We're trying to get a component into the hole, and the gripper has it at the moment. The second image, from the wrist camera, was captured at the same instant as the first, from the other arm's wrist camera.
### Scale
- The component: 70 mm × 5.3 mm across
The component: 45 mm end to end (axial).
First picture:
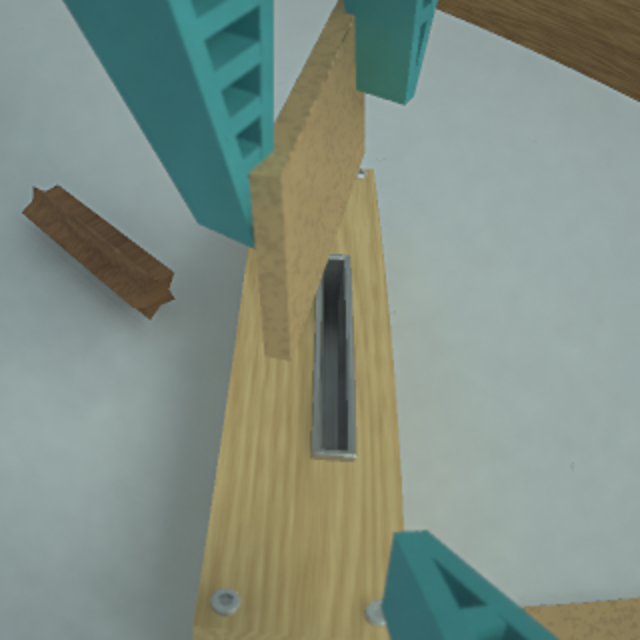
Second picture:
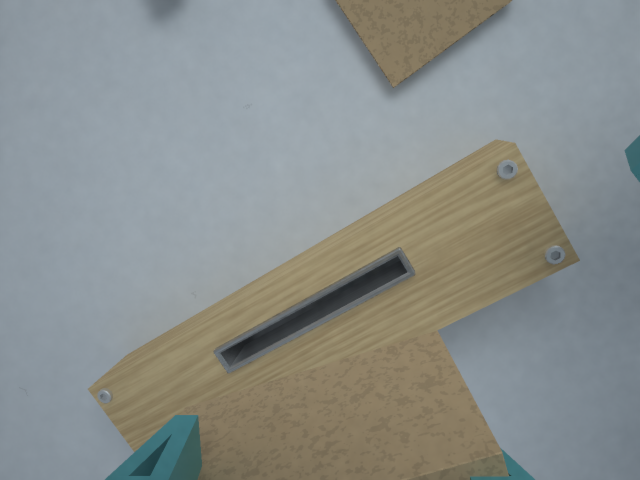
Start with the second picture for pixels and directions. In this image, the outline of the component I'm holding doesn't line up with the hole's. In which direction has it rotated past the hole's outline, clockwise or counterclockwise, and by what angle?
Clockwise, 14°.

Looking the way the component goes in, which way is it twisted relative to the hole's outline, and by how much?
Clockwise, 14°

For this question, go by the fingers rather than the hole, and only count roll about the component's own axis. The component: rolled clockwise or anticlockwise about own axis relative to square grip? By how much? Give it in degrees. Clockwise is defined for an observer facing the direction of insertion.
Anticlockwise, 19°

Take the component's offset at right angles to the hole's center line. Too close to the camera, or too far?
Too far.

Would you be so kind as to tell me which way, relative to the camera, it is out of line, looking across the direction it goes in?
Away from the camera

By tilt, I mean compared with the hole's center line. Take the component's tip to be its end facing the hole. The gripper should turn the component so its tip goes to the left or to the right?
So the tip goes to the right.
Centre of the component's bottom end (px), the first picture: (322, 241)
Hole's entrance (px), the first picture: (334, 340)
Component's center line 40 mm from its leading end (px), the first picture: (318, 86)
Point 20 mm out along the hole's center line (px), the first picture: (344, 277)
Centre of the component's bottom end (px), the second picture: (311, 377)
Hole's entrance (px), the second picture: (308, 315)
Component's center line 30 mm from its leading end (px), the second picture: (308, 459)
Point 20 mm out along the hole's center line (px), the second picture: (296, 343)
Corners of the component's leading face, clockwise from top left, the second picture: (184, 406), (437, 330), (442, 347), (192, 423)
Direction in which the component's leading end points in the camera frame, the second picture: [0.00, -0.26, 0.96]
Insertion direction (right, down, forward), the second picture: [0.15, -0.24, 0.96]
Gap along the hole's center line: 32 mm
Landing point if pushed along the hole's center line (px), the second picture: (328, 326)
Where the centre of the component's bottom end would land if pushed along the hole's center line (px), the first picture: (309, 348)
